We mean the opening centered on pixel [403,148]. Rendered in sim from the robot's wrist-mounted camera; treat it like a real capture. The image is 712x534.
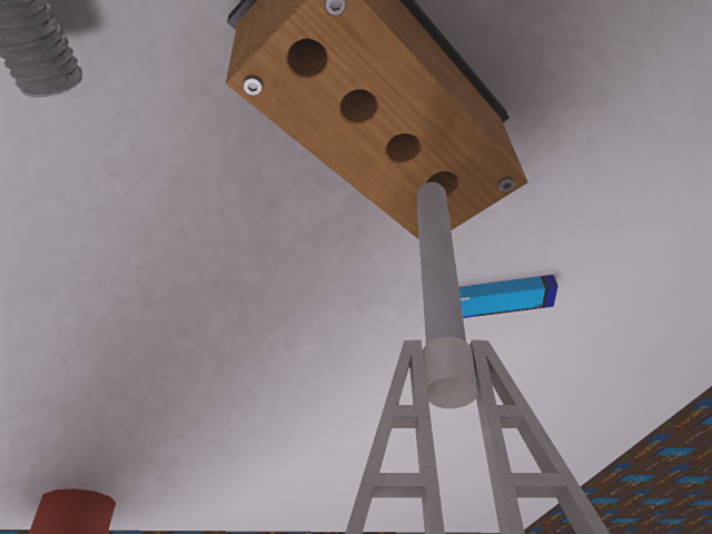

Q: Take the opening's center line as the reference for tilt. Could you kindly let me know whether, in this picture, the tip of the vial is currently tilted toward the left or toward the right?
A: The tip is tilted toward the right.
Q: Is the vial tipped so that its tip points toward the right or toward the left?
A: Its tip points toward the right.
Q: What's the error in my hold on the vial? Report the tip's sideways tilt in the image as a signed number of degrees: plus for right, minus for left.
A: 4°
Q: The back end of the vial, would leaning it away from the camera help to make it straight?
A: Yes
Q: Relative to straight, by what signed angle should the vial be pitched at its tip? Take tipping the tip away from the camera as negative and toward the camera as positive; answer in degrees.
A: +8°
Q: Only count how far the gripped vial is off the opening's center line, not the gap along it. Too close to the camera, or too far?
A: Too far.
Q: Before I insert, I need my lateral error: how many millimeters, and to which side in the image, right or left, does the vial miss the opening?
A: 5.3 mm, right
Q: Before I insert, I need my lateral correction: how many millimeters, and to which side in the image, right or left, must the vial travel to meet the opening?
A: 5.3 mm, left
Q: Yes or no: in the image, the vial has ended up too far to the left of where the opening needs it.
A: No
